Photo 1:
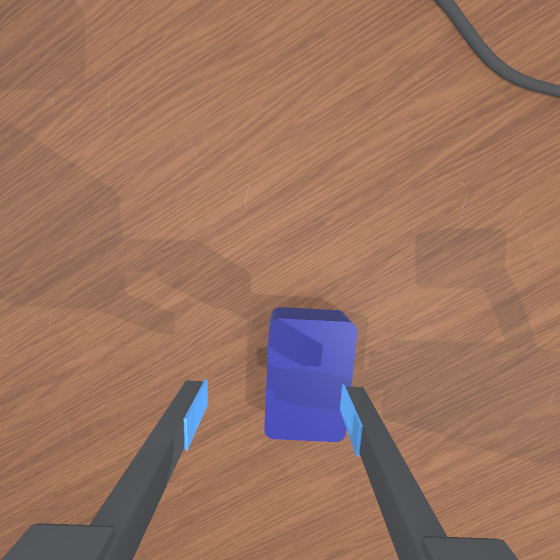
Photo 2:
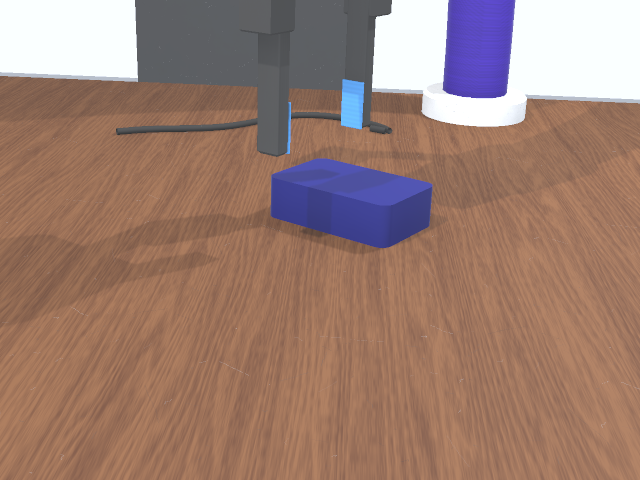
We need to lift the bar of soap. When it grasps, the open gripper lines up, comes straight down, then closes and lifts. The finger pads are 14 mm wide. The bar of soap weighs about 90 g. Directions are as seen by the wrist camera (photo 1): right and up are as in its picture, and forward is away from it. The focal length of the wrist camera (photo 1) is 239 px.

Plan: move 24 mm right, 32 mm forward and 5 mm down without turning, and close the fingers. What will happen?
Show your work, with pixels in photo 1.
Open fingertips: [259, 376] and [365, 380]
Their height above the table: 22 mm
Way in: clear.
The fingers overlap it by 3 mm from their tips.
Width at the pads: 53 mm
Once gripped, the pads press on it head-on.
Weight: about 90 g
Center of mass: [306, 372], 1 mm horizontally from the middle of where it's gripped
The pads can hold that.
Answer: It's held firmly, and lifts cleanly.

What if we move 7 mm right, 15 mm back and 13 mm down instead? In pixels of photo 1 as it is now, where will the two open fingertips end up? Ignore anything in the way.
[212, 435] and [363, 440]

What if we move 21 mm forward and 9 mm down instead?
[218, 390] and [332, 394]
